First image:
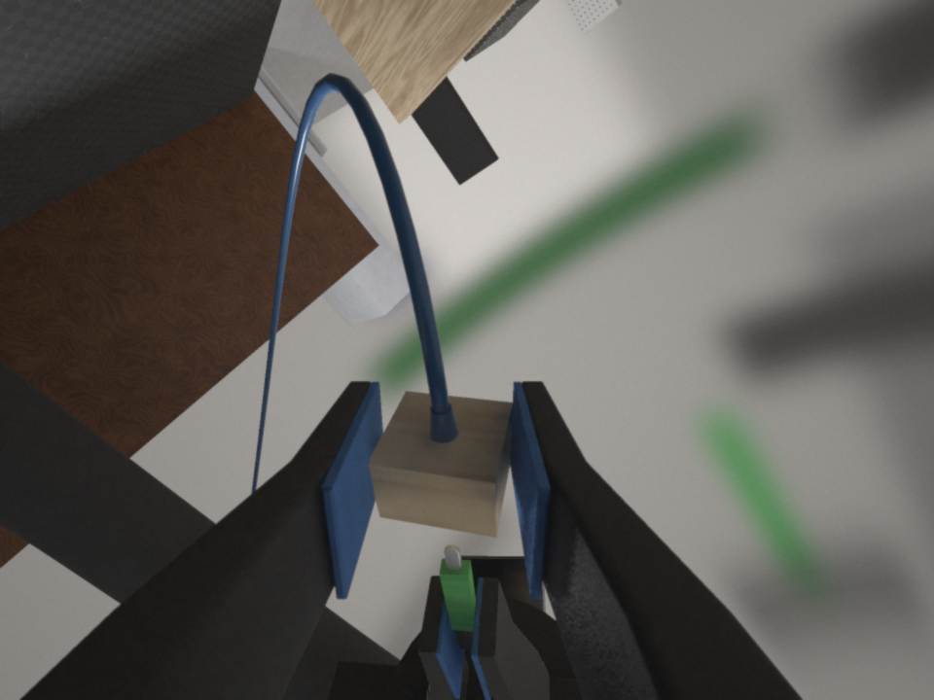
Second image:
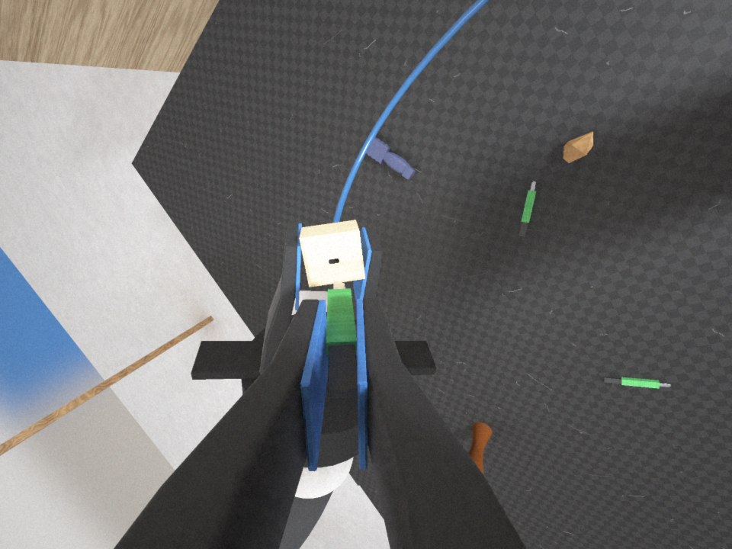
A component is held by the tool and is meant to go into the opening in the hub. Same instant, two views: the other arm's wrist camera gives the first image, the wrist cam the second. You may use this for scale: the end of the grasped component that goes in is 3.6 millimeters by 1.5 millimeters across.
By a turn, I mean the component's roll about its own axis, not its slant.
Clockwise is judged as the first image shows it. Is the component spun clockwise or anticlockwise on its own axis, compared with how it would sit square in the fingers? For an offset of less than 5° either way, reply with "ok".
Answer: ok
